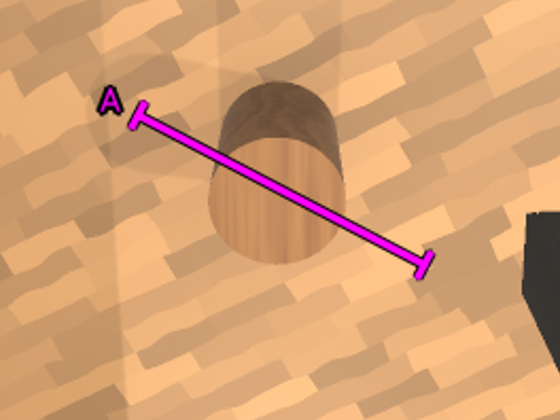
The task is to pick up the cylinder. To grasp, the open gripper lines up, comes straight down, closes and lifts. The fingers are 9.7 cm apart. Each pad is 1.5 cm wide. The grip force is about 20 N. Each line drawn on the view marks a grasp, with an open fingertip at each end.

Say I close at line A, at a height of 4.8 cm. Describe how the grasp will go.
It's held firmly, and lifts cleanly.
